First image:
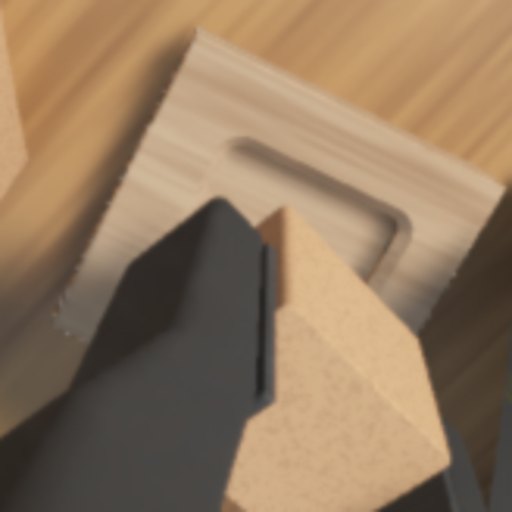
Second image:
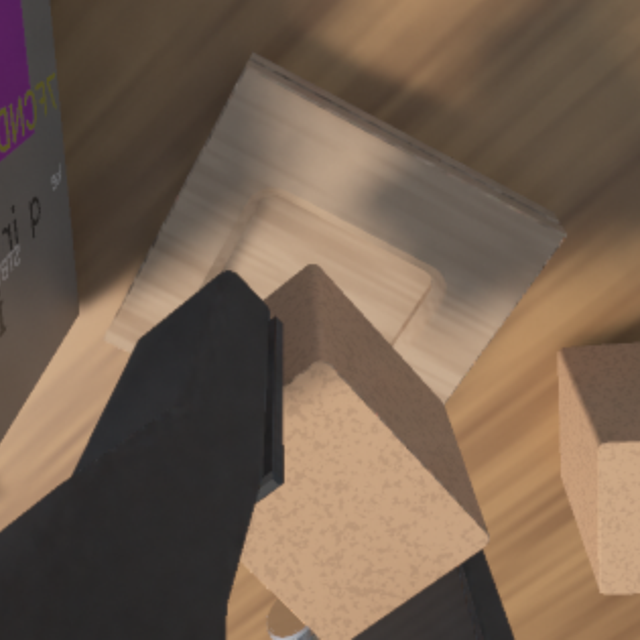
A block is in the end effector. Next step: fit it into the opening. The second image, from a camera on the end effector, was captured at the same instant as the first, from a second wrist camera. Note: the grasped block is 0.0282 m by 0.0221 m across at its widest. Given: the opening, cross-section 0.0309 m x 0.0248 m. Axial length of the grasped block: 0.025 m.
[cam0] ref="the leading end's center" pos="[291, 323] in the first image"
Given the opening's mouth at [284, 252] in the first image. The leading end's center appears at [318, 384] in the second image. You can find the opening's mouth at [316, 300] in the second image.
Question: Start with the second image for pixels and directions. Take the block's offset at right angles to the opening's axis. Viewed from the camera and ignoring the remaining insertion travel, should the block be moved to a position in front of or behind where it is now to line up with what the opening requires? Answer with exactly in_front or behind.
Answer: behind

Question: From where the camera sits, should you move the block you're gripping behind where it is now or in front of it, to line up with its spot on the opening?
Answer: Behind

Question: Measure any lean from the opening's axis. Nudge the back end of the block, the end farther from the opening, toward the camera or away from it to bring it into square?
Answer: Away from it

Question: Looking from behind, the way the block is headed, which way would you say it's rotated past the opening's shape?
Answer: Clockwise.

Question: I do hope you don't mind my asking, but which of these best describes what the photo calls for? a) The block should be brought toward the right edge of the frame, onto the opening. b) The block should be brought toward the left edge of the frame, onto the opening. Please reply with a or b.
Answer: b

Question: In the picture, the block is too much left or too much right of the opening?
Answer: Too much right
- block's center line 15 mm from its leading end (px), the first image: [294, 388]
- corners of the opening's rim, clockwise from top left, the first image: [233, 143], [406, 225], [332, 350], [162, 277]
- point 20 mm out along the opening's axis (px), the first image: [298, 306]
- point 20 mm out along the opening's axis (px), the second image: [310, 371]
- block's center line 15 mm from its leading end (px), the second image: [323, 452]
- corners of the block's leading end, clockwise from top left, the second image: [186, 360], [313, 259], [448, 408], [322, 500]
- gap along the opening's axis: 24 mm
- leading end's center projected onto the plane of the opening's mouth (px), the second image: [324, 297]
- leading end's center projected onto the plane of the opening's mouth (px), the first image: [276, 256]
